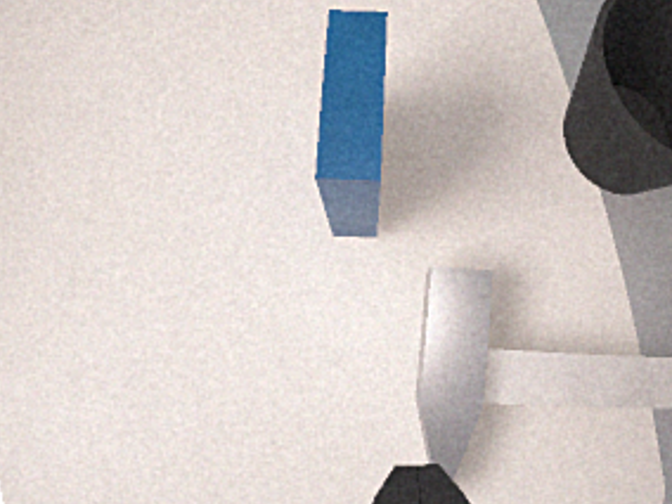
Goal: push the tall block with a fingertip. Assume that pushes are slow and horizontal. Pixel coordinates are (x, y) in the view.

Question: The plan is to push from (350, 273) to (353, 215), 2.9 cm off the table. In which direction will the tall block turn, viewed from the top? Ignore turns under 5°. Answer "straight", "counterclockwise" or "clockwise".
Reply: straight
